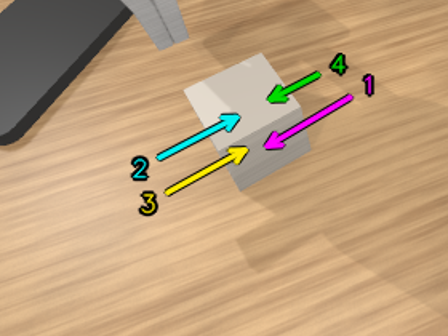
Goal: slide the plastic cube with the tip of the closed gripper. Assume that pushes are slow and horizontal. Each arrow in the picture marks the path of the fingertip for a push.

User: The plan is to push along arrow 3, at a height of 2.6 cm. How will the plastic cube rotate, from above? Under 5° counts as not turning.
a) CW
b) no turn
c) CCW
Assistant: c
